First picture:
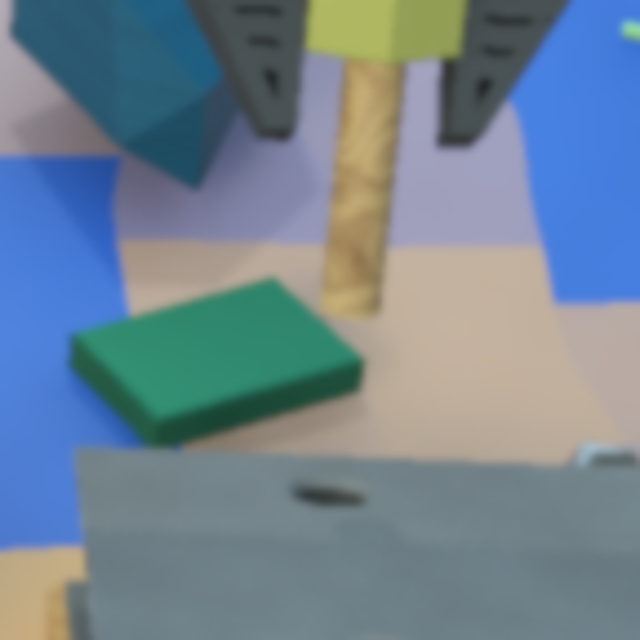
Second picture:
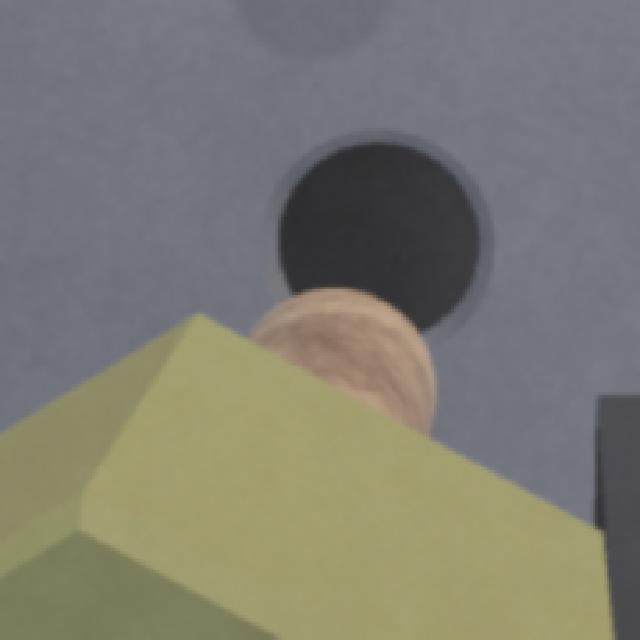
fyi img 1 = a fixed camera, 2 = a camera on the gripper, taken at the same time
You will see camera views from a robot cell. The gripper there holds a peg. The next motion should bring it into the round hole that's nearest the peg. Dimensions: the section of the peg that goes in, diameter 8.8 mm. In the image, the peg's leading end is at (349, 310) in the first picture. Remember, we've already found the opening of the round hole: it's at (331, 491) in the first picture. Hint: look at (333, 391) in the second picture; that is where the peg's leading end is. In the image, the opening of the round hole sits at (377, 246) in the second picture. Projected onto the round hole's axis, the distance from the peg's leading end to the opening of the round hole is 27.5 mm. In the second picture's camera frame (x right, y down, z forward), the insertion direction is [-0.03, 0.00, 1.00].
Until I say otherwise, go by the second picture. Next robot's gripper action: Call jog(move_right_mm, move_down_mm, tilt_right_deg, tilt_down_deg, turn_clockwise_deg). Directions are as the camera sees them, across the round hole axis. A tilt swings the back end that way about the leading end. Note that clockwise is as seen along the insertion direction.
jog(0.1, -0.9, 0, 0, 0)
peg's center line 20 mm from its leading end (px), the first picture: (363, 173)
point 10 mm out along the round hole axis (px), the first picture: (337, 427)
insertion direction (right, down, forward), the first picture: [-0.03, 0.89, 0.45]
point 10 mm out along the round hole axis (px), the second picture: (364, 285)
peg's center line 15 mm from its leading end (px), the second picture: (298, 497)
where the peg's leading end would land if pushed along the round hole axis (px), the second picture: (375, 262)
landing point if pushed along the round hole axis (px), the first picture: (331, 489)
